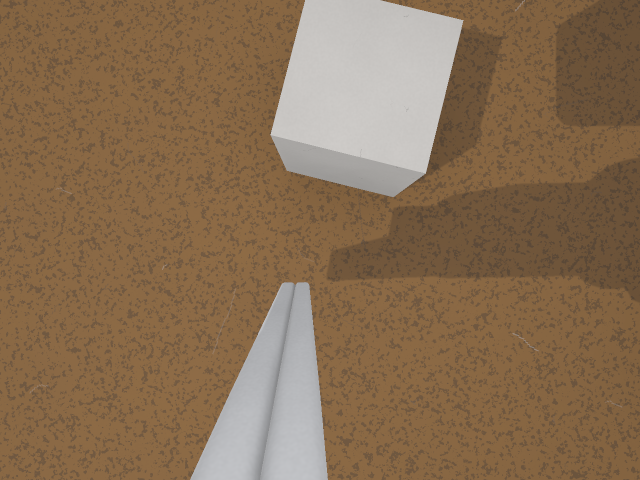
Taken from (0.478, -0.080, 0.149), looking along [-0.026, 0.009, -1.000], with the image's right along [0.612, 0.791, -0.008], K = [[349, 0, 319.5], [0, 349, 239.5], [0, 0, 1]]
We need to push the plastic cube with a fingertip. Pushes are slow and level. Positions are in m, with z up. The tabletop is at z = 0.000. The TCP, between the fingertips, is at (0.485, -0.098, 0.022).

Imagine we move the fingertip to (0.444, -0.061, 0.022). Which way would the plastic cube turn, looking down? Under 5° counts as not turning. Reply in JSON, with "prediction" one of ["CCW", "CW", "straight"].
{"prediction": "CW"}
